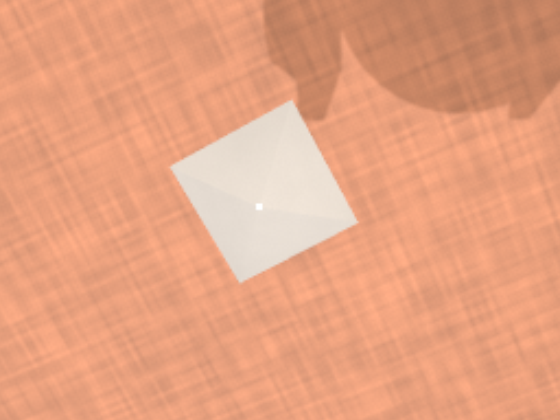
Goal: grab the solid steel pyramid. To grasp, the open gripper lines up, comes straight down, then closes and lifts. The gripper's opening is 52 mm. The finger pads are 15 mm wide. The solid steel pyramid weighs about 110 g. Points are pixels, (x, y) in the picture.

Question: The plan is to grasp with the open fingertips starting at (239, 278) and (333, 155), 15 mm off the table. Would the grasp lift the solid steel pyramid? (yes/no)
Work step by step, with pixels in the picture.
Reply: Way in: clear.
The fingers overlap it by 3 mm from their tips.
They meet a corner or a slope.
That's too steep for friction to hold.
Answer: no
